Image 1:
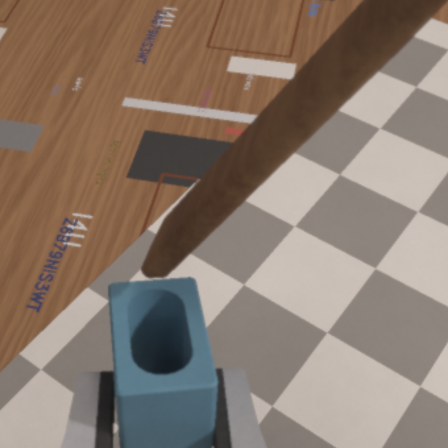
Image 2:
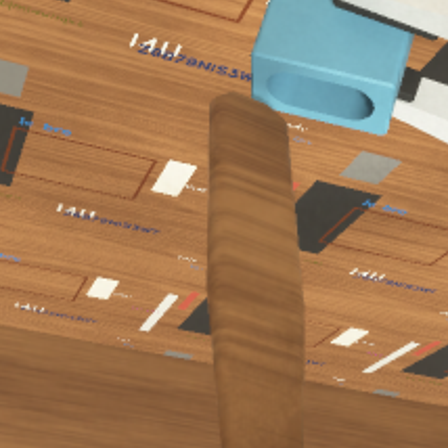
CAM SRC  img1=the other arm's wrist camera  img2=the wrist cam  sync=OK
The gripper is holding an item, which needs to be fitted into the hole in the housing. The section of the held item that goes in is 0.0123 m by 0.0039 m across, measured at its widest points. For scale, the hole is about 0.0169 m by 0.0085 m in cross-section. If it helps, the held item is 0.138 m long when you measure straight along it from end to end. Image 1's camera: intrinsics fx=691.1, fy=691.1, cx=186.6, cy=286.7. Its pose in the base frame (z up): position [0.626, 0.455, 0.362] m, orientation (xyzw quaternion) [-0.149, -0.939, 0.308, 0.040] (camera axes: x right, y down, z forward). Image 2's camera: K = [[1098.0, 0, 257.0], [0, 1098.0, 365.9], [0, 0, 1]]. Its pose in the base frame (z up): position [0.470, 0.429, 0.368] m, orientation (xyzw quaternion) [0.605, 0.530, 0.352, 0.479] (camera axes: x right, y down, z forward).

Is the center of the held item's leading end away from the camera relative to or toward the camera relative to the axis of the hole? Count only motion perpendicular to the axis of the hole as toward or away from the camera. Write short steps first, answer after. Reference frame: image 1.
Image 1: leading end at (153, 259), hole at (159, 329)
Image 2: leading end at (248, 104), hole at (320, 96)
Let g be the gap along the axis, d the offset away from image 1's camera, and s the offset to the right in image 1
s ≈ -0.7 mm
In image 1 it looks 10.3 mm out along the axis: 0.7 g + 0.72 d = 10.3
In image 2 it looks -10.0 mm across the axis (right is positive): -1.0 d - 0.04 s = -10.0
Solving: g = 4.4 mm, d = 10.0 mm
Answer: away
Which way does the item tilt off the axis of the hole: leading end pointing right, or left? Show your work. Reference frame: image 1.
Leading end at (153, 259)
30 mm back along its center line: (277, 130)
If it were straight, that would be at (149, 66)
The difference has a component of 126.4 px right
At about 8.46 px/mm, that's 126.4 / 8.46 = 14.9 mm
Its tail end leans asin(14.9 / 30) = 30° that way, so its leading end points left
Answer: left
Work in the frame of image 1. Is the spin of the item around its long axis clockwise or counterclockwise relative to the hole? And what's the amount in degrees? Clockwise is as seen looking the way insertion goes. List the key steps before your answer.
Across its leading end, its midline runs from (146, 255) to (159, 263)
Matched to the hole, that would run from (145, 257) to (159, 261)
So it's rolled about 21° clockwise
Answer: clockwise, 21 degrees
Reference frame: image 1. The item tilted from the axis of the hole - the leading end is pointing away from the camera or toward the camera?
away
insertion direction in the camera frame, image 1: [-0.02, 0.74, 0.67]
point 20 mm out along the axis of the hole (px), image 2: (285, 209)
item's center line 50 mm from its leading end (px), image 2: (256, 308)
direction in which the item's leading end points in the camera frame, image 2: [-0.03, -0.65, 0.76]
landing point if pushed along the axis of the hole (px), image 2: (256, 81)
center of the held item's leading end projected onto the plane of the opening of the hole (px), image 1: (153, 281)
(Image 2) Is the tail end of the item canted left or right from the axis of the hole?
right
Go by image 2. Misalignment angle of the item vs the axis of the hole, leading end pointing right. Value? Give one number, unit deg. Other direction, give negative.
-11
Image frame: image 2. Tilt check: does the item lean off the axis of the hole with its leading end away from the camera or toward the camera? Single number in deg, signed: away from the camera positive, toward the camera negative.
31
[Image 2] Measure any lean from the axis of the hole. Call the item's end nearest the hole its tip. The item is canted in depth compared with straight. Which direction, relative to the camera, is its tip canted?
Away from the camera
